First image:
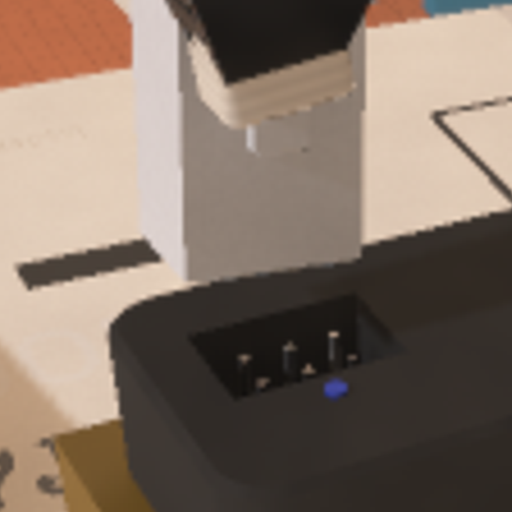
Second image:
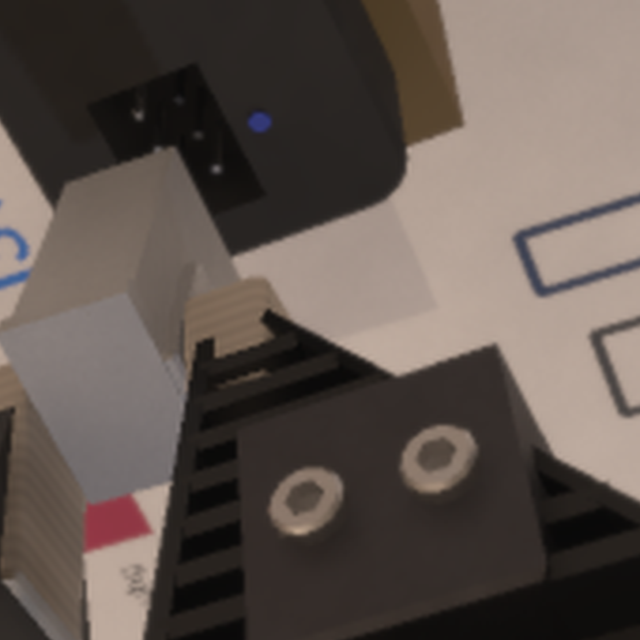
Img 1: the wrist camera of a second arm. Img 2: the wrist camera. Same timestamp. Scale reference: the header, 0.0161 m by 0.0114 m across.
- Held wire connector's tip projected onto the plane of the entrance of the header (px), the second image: (161, 179)
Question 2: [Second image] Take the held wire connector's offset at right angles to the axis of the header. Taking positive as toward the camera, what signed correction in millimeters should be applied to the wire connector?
+3 mm
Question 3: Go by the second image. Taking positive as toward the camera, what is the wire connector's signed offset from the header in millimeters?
-3 mm
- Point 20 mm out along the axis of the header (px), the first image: (277, 141)
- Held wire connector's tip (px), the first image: (251, 248)
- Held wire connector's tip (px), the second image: (157, 234)
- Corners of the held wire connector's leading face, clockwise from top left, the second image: (66, 181), (175, 144), (246, 286), (139, 320)
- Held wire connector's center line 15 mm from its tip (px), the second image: (129, 328)
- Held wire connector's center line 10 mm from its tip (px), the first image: (250, 139)
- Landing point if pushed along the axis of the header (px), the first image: (261, 335)
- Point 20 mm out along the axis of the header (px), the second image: (168, 280)
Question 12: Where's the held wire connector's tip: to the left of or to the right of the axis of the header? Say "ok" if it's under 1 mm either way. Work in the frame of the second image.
Left
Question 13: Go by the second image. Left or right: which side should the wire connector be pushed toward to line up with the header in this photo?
right
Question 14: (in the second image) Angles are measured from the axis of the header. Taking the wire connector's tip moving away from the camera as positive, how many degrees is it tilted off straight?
4°
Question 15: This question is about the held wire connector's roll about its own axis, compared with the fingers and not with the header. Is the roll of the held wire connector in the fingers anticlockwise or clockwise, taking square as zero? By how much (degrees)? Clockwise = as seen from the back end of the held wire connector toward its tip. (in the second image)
0 deg
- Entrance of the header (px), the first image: (297, 344)
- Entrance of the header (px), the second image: (177, 151)
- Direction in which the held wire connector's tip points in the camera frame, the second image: [0.14, -0.39, 0.91]
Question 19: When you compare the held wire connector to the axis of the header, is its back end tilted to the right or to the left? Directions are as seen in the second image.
Left
